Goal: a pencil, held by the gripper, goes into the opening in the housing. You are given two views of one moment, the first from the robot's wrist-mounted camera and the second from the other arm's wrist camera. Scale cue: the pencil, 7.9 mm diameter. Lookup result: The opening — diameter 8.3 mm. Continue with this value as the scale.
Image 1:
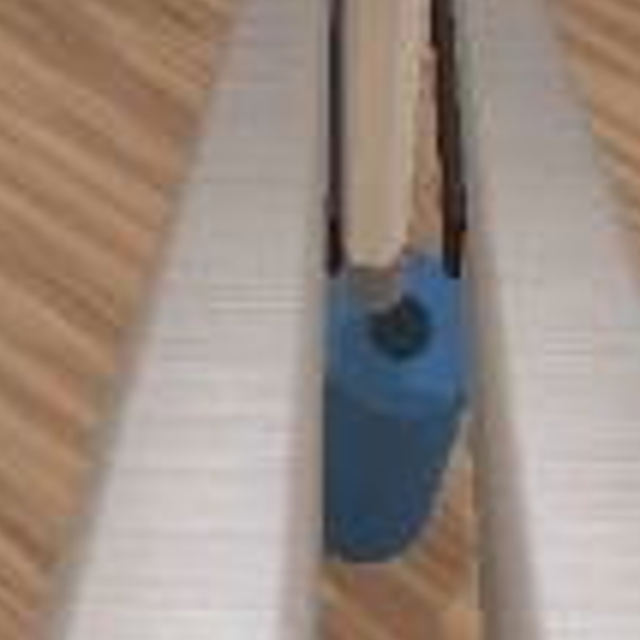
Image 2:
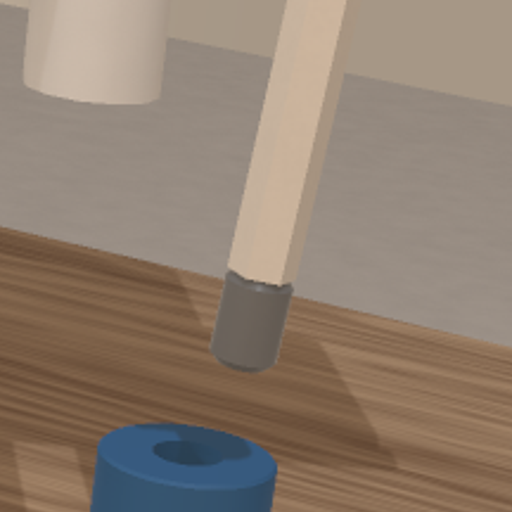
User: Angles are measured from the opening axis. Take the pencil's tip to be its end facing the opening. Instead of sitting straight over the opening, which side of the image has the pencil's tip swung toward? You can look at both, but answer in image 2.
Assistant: Left
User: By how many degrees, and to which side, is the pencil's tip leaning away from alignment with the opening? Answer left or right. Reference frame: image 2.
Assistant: 4.7 degrees, left
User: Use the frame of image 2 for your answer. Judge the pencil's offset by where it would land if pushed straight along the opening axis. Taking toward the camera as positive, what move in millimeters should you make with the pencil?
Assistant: 1.7 mm
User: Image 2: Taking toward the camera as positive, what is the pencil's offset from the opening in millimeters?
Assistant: -1.7 mm
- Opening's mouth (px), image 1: [399, 325]
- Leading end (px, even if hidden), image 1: [370, 285]
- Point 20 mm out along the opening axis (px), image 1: [420, 243]
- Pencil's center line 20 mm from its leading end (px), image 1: [374, 190]
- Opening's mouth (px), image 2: [188, 453]
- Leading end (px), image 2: [241, 363]
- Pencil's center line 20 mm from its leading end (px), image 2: [279, 195]
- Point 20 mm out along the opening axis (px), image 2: [210, 285]
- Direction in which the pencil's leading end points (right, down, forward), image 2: [-0.21, 0.92, 0.34]
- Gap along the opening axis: 11.0 mm
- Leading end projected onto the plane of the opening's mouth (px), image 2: [228, 453]
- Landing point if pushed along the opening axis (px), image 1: [360, 329]
